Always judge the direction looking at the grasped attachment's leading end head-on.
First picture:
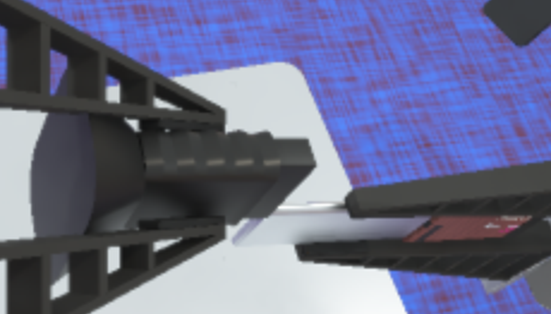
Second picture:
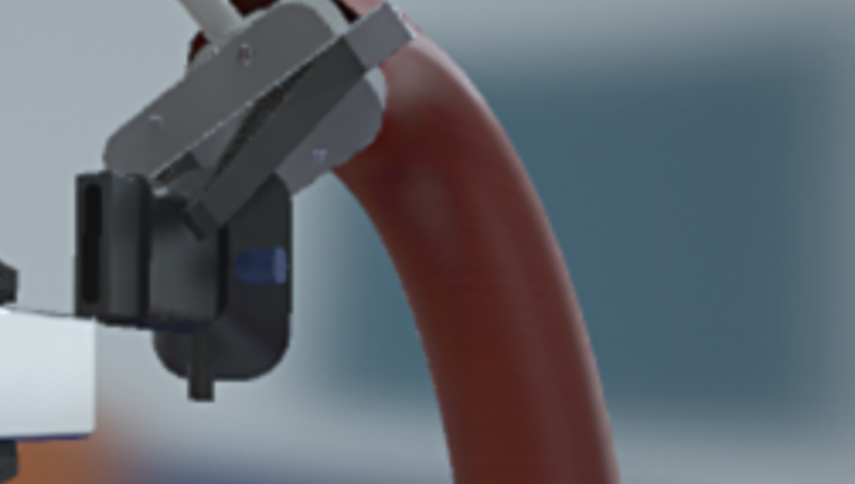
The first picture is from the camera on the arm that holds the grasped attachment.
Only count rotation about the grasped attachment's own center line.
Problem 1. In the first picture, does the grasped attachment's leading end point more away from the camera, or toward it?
away

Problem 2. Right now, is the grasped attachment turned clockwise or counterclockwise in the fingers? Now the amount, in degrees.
clockwise, 30°
